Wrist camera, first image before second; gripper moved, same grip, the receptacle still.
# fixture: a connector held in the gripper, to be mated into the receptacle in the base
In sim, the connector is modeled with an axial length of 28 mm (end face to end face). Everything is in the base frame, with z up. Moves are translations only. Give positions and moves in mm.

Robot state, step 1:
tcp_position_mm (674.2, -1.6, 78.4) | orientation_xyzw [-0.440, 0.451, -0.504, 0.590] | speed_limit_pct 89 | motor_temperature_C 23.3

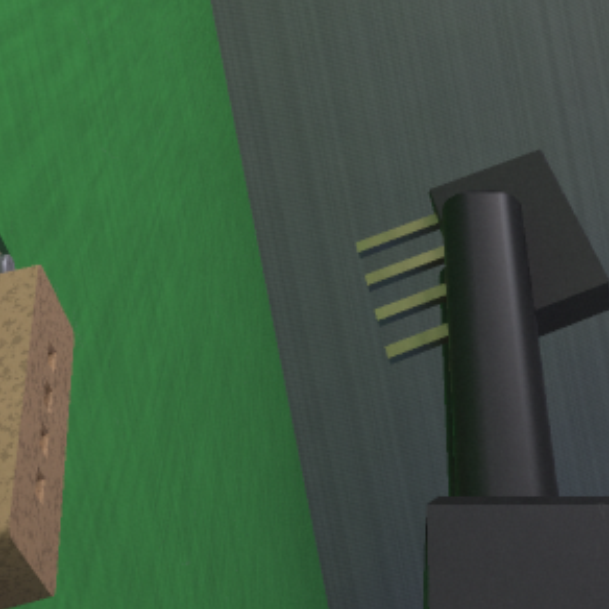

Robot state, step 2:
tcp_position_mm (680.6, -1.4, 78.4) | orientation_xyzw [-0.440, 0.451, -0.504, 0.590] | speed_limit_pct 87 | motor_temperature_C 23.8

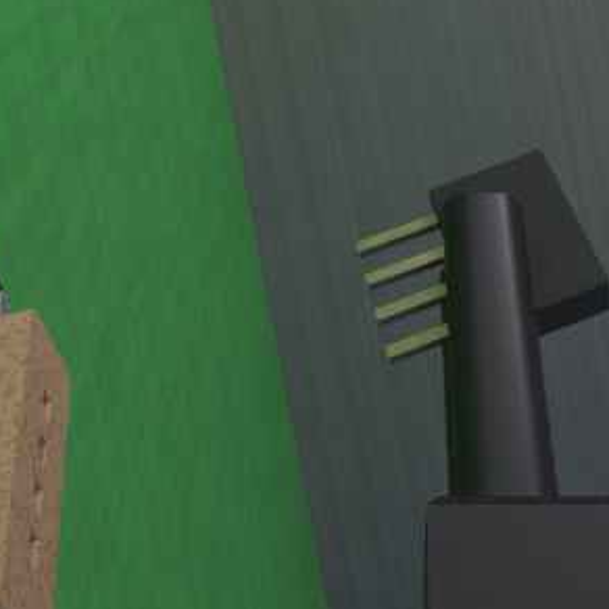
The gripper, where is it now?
(680.6, -1.4, 78.4)

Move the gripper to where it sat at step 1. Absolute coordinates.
(674.2, -1.6, 78.4)
